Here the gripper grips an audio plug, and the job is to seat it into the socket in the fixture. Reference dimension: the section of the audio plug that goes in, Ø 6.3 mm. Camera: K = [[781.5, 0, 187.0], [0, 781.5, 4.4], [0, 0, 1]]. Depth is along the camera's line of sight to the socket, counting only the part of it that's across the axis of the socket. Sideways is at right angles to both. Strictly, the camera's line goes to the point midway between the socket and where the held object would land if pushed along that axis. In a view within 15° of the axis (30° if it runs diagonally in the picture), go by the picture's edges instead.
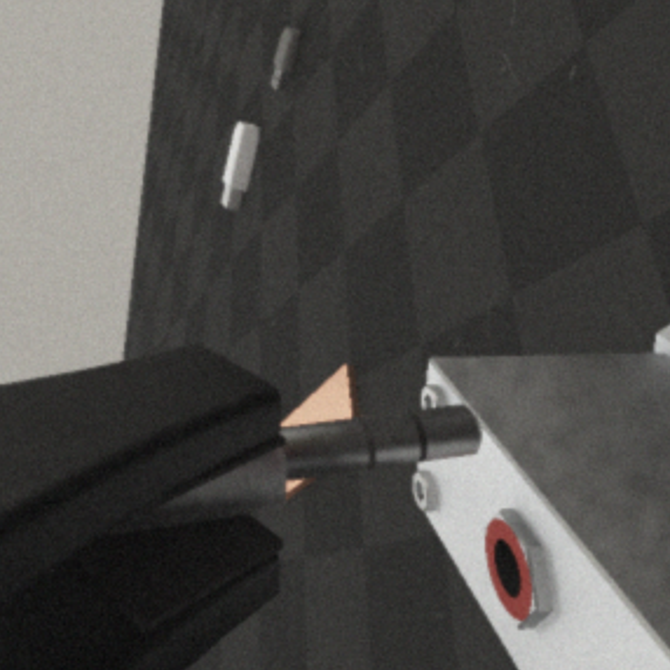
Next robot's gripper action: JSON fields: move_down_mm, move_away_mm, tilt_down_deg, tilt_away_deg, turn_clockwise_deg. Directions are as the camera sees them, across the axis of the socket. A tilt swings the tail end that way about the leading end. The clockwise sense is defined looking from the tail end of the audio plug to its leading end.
{"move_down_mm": 16.9, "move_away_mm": 13.3, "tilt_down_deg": -5, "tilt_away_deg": 2, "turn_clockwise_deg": 0}
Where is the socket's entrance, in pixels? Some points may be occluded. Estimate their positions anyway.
[507, 567]
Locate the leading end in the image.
[473, 428]
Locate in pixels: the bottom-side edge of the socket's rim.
[514, 598]
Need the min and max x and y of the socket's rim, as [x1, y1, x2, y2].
[494, 538, 521, 598]
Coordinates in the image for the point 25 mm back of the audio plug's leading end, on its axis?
[306, 450]
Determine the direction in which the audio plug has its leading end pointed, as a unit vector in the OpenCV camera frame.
[0.97, 0.00, 0.23]
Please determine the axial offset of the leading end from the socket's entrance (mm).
7.5 mm
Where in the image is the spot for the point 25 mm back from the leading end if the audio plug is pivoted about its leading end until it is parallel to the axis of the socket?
[301, 434]
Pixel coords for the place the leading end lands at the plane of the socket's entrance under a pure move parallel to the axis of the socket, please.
[521, 426]
